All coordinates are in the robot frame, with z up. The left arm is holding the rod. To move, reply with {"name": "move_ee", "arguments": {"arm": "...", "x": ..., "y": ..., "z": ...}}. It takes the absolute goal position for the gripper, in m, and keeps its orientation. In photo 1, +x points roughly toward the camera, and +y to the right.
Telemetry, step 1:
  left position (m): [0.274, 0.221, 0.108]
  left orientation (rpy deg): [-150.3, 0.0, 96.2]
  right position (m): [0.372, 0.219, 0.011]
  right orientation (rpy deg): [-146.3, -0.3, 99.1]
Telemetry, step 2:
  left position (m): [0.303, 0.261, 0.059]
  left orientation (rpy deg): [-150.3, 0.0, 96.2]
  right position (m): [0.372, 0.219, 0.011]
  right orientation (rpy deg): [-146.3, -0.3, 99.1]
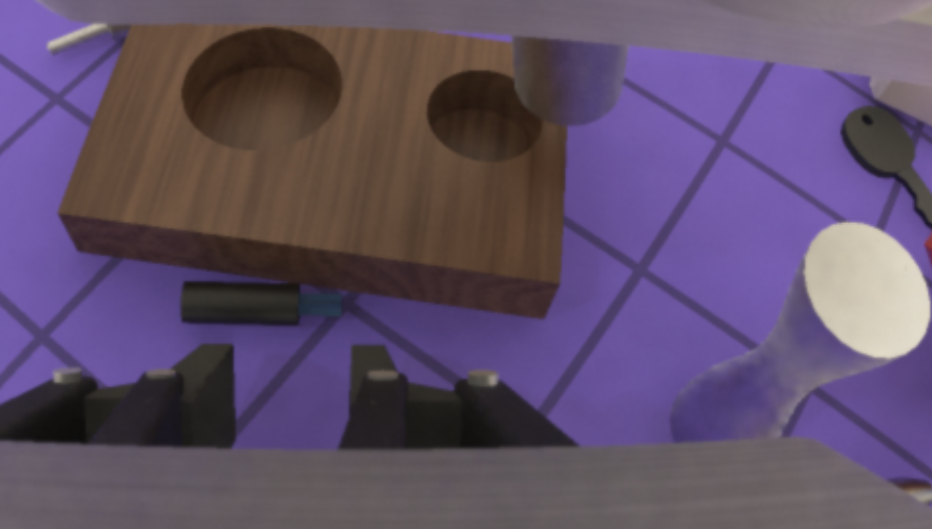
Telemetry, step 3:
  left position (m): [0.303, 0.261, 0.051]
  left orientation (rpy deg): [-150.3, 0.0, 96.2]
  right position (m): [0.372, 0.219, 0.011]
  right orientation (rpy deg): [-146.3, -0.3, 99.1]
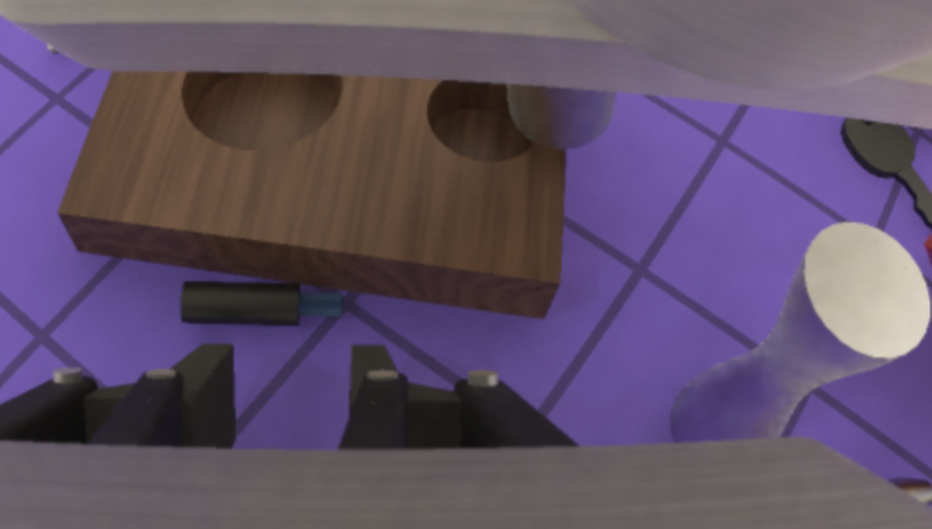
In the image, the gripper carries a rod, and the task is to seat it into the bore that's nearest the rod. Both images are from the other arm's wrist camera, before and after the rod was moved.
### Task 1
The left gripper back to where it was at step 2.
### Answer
{"name": "move_ee", "arguments": {"arm": "left", "x": 0.303, "y": 0.261, "z": 0.059}}
